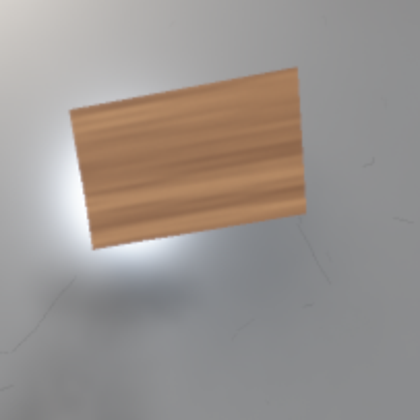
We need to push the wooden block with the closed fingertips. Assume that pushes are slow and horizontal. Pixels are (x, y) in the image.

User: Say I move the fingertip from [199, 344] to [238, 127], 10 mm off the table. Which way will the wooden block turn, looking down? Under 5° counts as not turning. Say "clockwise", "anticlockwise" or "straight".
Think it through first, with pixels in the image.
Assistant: In the image, it goes mostly up.
The center of mass is at [180, 167]. Projected to the push's height, it's at [175, 169].
The push's line passes right of the center of mass.
Pushing up, right of the center of mass, turns it counterclockwise.
Answer: anticlockwise
